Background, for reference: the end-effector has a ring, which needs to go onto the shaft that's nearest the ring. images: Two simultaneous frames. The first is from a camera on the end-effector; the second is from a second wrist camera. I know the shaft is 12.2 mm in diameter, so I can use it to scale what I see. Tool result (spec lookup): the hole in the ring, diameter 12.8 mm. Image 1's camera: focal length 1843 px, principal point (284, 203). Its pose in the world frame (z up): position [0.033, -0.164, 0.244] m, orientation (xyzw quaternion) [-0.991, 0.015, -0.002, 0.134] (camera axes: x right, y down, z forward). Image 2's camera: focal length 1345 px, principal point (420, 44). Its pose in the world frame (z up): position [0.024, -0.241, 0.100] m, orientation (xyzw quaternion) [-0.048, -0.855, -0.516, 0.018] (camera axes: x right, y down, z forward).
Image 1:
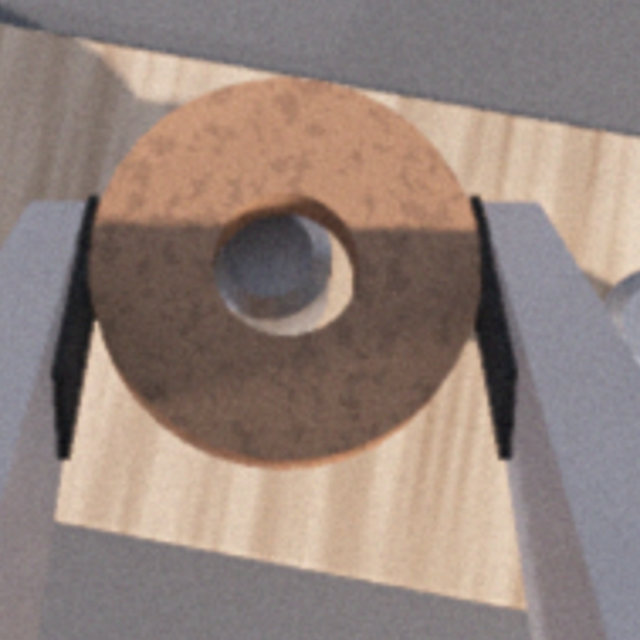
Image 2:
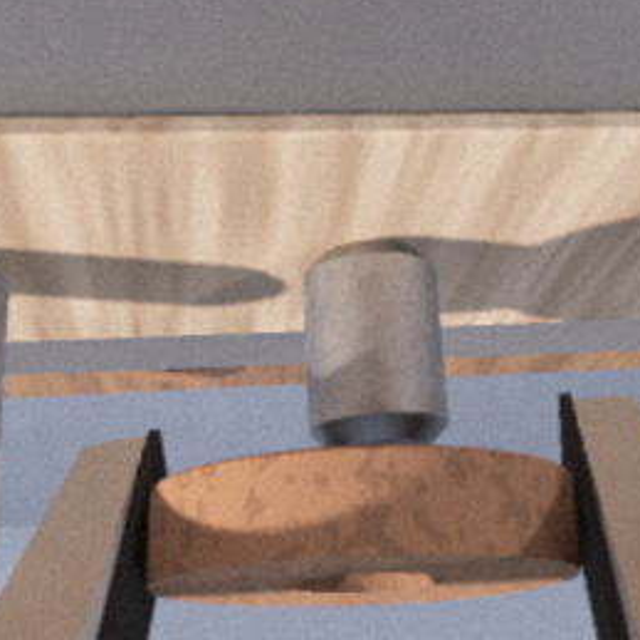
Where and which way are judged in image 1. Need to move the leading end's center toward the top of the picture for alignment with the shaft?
yes

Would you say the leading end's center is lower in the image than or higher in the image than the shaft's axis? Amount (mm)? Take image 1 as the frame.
lower, 3.7 mm

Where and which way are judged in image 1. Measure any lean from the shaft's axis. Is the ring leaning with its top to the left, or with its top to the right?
Top to the right

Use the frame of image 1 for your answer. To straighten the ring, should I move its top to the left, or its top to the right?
Top to the left
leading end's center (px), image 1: (282, 282)
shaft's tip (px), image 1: (267, 252)
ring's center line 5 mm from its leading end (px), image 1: (285, 269)
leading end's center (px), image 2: (363, 487)
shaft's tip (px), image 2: (380, 450)
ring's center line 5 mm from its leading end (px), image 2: (365, 552)
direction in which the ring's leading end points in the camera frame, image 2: [-0.04, -0.88, 0.47]
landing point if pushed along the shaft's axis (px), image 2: (361, 442)
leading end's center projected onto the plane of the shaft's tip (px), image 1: (283, 290)

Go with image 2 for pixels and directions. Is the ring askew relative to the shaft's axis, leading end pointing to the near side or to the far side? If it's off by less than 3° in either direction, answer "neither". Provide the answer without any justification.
neither

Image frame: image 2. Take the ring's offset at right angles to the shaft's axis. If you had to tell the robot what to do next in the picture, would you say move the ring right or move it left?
I'd say move it right.

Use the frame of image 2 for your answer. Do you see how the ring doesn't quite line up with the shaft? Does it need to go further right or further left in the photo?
It needs to go further right.
